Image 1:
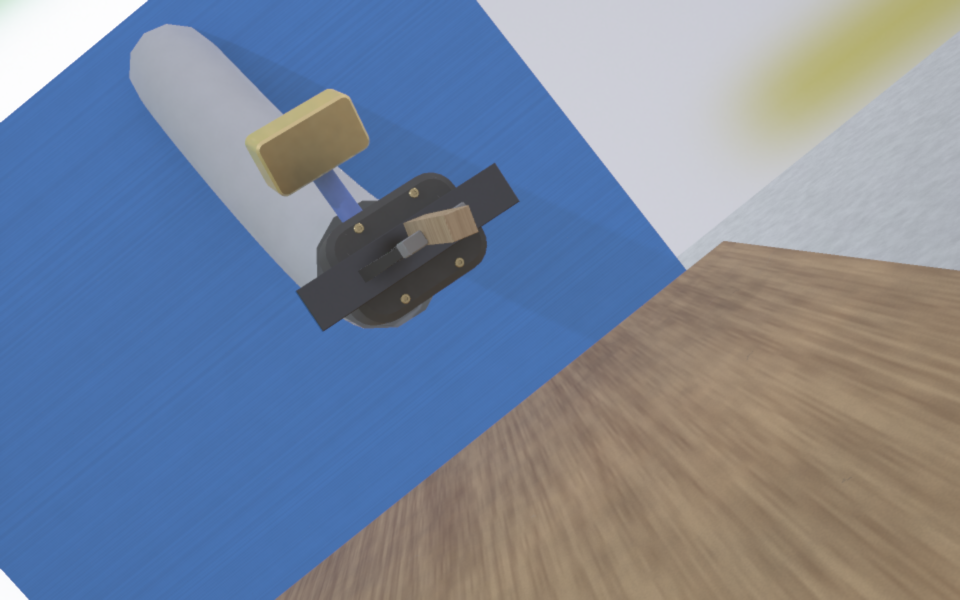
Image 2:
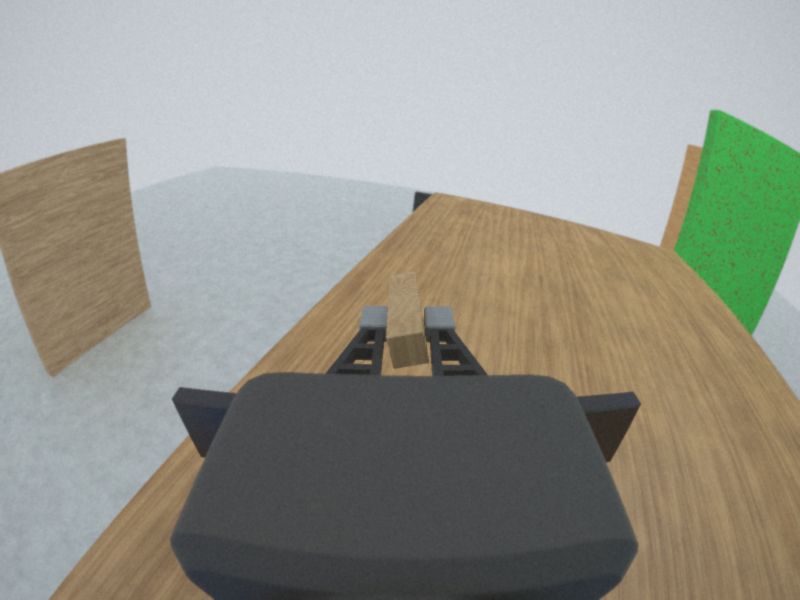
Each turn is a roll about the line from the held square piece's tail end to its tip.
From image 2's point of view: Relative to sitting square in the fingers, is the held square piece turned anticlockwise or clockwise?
anticlockwise
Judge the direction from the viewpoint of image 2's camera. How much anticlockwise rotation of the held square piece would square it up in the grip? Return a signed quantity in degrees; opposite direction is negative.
-11
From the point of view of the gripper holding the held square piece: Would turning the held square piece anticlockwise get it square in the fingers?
no
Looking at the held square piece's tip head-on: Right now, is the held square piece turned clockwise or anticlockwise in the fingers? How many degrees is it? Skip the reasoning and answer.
11° clockwise
